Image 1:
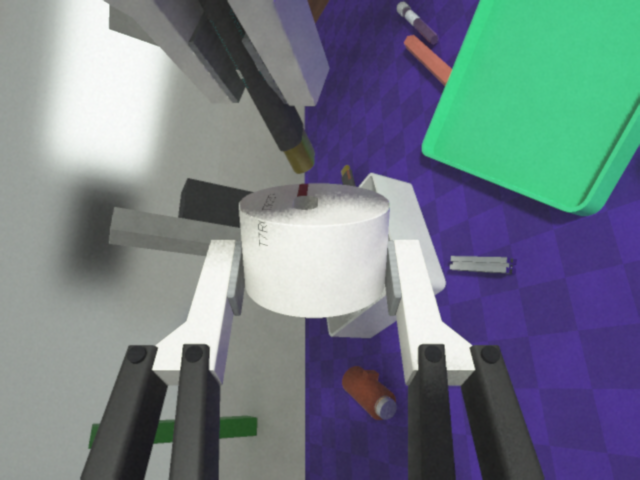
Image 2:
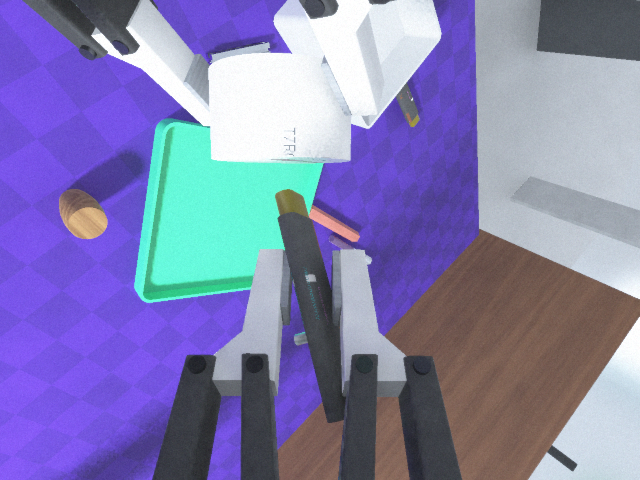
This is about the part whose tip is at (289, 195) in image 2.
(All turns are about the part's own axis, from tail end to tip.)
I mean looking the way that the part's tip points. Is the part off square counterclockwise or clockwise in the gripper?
counterclockwise
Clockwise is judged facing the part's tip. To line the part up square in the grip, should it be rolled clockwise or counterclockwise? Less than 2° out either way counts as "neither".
counterclockwise
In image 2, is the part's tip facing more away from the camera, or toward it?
away
